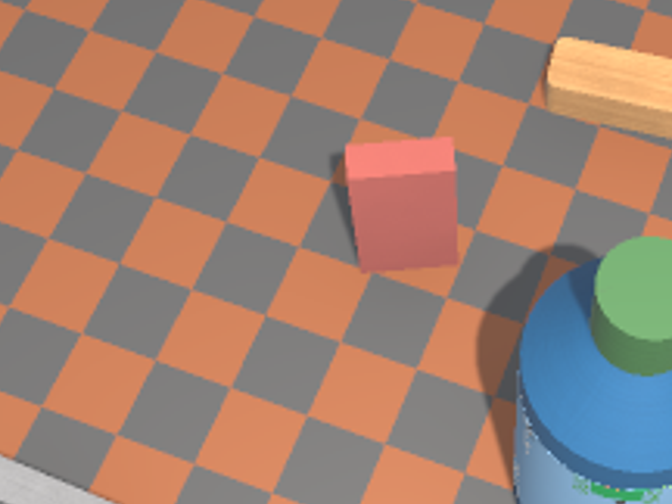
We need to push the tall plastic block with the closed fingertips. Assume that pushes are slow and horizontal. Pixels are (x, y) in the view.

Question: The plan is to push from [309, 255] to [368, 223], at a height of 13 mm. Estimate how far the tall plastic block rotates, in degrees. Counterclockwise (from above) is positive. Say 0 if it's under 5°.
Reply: -11
